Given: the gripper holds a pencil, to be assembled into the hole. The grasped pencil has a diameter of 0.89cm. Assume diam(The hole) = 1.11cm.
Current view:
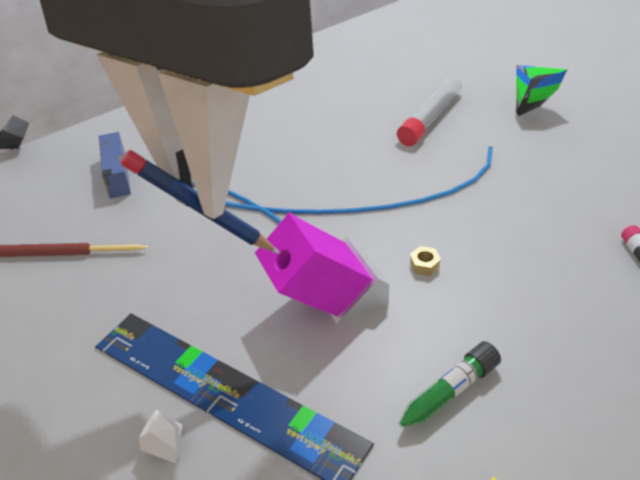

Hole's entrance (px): (282, 260)
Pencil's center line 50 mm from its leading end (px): (201, 204)
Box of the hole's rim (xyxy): [275, 250, 290, 269]
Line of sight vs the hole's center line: 48 deg
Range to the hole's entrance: 37.8 cm
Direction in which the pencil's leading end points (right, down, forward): [0.74, 0.49, 0.46]
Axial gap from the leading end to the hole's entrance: 8 mm
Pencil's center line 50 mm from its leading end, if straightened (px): (207, 220)
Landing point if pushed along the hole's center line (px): (288, 257)

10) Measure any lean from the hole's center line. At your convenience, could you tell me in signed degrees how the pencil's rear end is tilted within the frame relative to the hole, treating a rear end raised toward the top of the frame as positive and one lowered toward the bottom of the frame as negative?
+7°

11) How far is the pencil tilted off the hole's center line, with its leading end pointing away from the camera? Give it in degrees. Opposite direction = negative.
-17

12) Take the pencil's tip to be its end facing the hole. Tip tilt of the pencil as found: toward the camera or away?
As found, the tip is tilted 17° toward the camera.

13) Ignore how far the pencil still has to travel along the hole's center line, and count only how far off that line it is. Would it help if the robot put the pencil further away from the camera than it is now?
Yes

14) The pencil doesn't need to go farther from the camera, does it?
Yes, it does.

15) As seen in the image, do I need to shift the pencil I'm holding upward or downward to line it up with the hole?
downward

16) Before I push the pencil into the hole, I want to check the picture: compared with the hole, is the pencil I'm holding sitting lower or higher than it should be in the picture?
higher
